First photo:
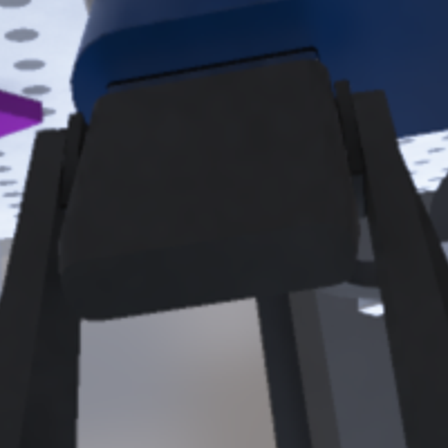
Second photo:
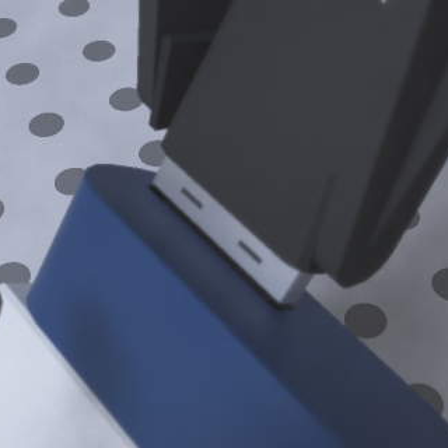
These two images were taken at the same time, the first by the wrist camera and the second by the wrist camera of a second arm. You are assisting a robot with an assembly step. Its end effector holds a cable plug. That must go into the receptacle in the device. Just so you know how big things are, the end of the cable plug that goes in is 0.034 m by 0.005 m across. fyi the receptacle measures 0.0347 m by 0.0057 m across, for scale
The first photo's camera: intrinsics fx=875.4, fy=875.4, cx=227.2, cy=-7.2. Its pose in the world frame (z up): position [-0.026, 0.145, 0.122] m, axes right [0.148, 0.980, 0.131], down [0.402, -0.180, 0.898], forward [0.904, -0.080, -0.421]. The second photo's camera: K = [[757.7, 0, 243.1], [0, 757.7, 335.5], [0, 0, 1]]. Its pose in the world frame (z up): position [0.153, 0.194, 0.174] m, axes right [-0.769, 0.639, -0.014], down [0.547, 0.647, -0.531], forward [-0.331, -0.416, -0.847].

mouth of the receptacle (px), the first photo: (213, 79)
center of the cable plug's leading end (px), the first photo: (213, 81)
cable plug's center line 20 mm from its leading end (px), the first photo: (211, 154)
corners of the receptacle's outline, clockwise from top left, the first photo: (104, 82), (317, 44), (322, 75), (113, 111)
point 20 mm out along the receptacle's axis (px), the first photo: (212, 152)
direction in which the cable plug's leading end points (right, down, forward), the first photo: [0.00, -0.42, 0.91]
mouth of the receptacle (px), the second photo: (217, 244)
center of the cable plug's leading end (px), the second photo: (220, 240)
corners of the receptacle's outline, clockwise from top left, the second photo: (144, 184), (167, 187), (296, 310), (276, 311)
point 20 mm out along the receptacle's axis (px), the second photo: (278, 140)
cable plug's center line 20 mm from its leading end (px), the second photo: (282, 135)
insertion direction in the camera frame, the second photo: [-0.49, 0.76, 0.43]
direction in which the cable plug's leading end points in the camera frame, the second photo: [-0.49, 0.76, 0.43]
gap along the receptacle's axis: 0.9 mm
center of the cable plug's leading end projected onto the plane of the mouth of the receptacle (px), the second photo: (218, 244)
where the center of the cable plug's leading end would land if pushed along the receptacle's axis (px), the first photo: (213, 78)
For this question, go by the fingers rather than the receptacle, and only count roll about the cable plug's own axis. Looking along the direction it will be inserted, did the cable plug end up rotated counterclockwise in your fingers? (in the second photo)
Yes
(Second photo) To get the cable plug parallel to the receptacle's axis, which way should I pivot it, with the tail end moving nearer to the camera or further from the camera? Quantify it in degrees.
0 deg
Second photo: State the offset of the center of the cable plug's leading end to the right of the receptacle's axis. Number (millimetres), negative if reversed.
0.1
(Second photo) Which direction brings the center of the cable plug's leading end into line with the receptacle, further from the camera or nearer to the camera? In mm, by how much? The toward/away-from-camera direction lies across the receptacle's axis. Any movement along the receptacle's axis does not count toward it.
nearer, 0.1 mm
